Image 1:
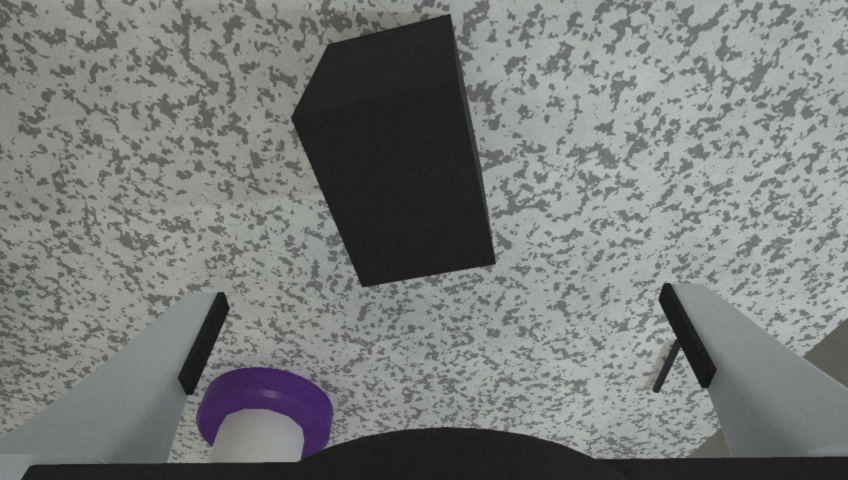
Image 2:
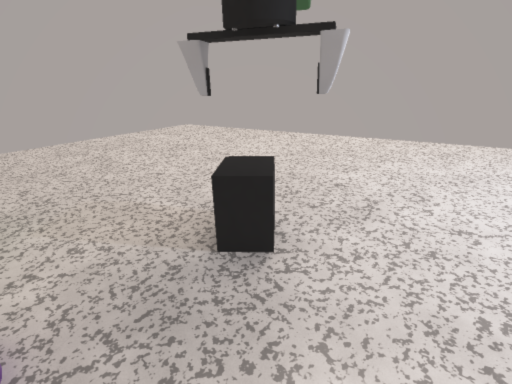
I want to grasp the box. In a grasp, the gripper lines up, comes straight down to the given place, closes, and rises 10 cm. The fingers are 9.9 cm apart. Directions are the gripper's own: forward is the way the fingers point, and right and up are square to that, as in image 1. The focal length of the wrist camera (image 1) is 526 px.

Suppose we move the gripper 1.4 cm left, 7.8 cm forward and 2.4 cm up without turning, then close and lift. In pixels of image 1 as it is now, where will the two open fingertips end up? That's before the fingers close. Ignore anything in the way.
(238, 78) and (546, 68)

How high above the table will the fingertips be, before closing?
5.6 cm

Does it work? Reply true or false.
false

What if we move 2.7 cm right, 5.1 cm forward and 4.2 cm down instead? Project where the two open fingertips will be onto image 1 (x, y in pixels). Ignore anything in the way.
(378, 283) and (660, 277)
